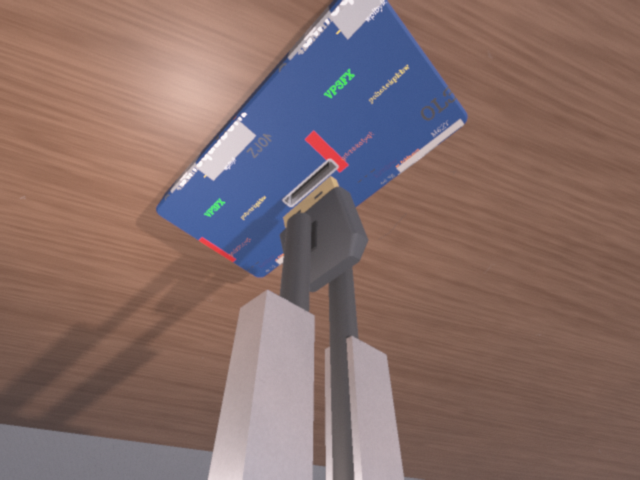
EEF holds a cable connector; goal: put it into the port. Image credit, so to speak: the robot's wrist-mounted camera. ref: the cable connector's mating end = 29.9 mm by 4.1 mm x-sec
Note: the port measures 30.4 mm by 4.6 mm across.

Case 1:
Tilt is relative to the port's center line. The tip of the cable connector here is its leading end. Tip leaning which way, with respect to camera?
Toward the camera.
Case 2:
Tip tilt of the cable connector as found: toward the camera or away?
As found, the tip is tilted 12° toward the camera.
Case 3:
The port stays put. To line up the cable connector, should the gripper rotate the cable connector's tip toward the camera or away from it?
Rotate the tip 12° away from the camera.
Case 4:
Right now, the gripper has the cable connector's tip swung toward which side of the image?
Left
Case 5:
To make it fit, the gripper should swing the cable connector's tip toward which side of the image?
Right
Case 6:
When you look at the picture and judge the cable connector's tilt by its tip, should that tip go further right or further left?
The tip should go further right.
